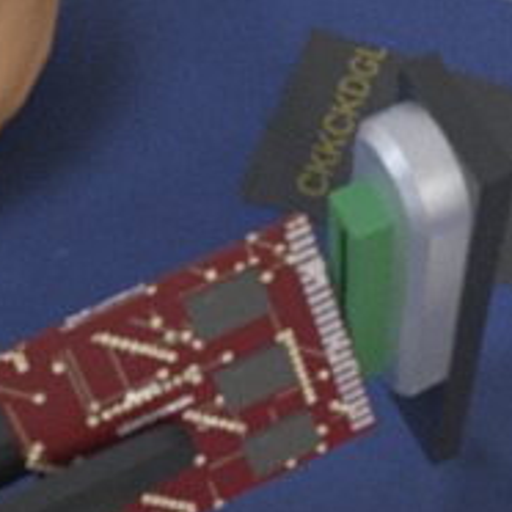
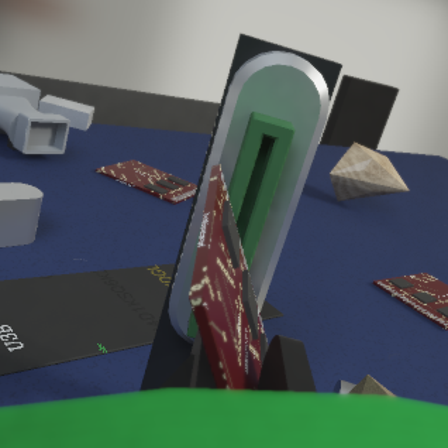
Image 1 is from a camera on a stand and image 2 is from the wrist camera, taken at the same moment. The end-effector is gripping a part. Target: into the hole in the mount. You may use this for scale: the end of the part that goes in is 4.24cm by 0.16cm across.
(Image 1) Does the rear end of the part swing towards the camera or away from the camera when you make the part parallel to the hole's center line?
Towards
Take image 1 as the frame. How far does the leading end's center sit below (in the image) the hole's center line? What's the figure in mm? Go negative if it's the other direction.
3.8
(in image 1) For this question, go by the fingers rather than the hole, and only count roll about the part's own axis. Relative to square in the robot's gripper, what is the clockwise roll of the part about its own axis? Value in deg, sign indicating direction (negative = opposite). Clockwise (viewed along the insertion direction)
-30
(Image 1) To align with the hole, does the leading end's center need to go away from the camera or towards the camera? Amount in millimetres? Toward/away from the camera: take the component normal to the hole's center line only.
Towards, 2.8 mm
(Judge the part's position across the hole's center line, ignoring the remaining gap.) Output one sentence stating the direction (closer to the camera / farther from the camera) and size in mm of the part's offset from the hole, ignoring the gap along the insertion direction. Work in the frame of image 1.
The part is 2.8 mm farther from the camera.
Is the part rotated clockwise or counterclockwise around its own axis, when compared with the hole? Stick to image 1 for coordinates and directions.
Counterclockwise
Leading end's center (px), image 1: (342, 324)
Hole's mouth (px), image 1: (340, 298)
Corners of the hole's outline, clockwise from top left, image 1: (337, 220), (345, 233), (343, 365), (336, 353)
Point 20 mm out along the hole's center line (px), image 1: (223, 353)
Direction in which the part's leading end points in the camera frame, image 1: [0.88, -0.43, 0.20]
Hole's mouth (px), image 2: (237, 239)
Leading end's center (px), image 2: (242, 262)
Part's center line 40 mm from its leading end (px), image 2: (241, 384)
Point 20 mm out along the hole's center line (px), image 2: (238, 282)
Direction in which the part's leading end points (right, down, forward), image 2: [0.03, -0.37, 0.93]
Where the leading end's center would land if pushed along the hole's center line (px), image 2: (242, 260)
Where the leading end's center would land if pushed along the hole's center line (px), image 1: (347, 322)
